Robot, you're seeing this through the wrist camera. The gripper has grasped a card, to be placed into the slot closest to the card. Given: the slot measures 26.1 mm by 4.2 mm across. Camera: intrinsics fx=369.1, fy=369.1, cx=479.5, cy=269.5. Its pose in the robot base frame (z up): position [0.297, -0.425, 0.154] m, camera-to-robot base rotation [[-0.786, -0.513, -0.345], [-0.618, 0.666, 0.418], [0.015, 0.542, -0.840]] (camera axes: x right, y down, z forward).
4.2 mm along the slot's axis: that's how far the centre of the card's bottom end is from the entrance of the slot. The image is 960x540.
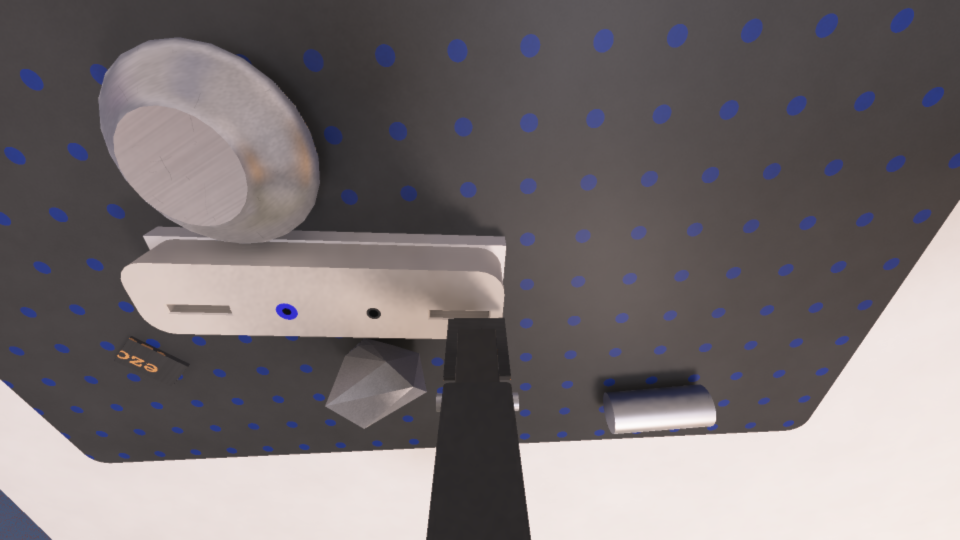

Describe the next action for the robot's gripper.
Twist the card 2° clockwise, as seen from its tail end. Move the card 7.5 mm left and 1.3 mm away from the camera. Then slide it straight in.

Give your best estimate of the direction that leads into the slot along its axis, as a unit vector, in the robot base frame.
[0.00, 0.00, -1.00]

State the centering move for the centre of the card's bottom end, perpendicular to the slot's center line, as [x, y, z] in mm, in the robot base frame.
[5.3, 5.5, 0.0]

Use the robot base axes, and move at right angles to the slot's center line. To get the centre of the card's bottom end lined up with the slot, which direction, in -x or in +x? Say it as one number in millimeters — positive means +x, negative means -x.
5.3

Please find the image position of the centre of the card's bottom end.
(476, 319)

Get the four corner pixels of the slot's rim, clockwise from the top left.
(429, 310), (489, 312), (488, 319), (429, 318)

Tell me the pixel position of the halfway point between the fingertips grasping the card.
(477, 351)

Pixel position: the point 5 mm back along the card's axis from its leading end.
(476, 327)

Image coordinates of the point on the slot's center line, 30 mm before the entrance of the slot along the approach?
(456, 367)

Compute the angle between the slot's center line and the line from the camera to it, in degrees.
40°

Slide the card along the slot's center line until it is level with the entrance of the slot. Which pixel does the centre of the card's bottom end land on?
(476, 313)
